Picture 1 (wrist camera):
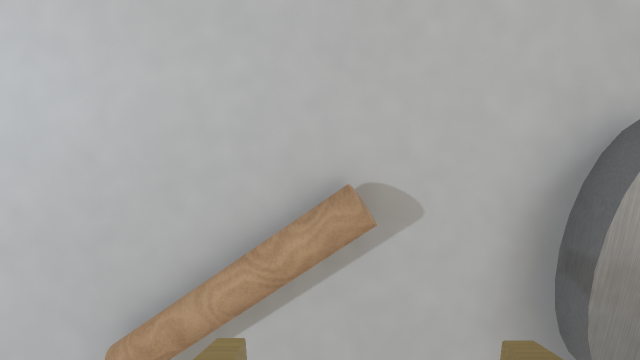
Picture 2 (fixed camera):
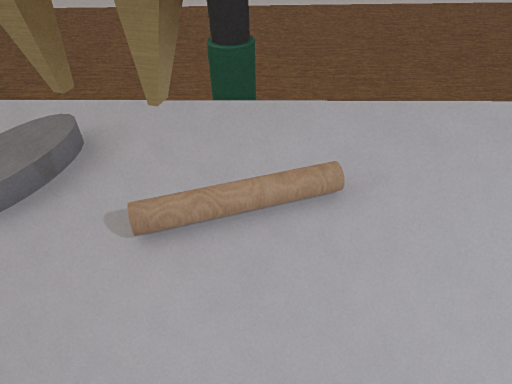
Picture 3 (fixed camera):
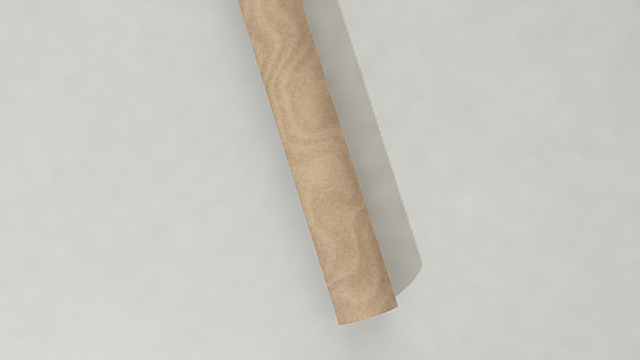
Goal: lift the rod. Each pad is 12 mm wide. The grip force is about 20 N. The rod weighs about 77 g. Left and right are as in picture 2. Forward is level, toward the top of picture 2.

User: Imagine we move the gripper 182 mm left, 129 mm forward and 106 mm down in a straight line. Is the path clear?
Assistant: No.
